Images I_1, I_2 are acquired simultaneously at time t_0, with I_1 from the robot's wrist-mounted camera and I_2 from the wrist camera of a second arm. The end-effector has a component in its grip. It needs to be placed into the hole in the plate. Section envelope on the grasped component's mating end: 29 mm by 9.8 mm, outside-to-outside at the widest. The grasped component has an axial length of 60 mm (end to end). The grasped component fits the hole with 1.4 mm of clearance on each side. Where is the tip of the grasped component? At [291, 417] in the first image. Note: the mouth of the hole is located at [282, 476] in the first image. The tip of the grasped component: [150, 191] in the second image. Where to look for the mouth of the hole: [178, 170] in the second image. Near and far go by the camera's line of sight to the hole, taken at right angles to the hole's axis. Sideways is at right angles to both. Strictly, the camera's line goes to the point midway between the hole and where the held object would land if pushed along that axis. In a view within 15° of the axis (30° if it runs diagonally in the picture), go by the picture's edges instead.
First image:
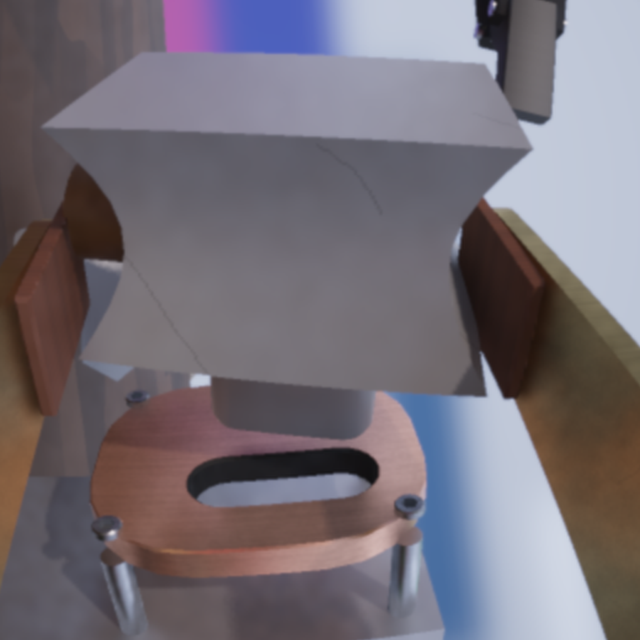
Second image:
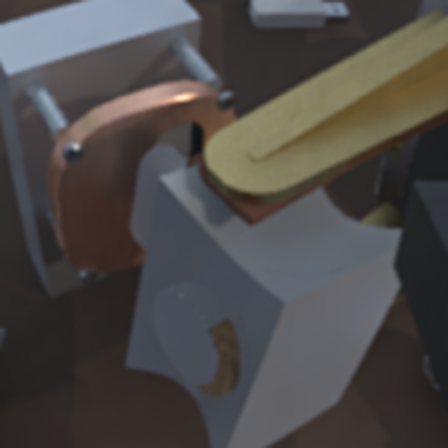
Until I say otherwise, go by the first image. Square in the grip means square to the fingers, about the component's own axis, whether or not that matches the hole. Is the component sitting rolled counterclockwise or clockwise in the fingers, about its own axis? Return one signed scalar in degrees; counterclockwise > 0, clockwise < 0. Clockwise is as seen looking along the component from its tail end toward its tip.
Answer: -12
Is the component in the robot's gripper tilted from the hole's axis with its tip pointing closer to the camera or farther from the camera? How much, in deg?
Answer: 9 degrees farther
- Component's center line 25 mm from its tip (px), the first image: [294, 302]
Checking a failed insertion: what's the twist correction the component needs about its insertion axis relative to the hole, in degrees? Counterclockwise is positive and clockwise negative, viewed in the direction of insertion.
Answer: 12°
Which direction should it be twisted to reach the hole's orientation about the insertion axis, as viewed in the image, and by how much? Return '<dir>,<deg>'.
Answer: counterclockwise,12
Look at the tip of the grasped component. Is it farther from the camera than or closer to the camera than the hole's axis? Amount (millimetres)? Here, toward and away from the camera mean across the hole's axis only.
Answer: 10.4 mm farther
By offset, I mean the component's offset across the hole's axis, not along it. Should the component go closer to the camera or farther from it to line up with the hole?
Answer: Closer
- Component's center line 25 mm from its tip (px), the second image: [213, 255]
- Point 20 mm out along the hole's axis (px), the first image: [275, 378]
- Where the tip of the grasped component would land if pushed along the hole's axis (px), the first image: [292, 440]
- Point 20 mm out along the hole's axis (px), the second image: [216, 225]
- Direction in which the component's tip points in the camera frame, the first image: [0.03, 0.90, 0.43]
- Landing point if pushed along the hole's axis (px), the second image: [141, 177]
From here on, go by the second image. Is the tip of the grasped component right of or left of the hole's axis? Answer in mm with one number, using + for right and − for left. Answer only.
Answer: -8.7
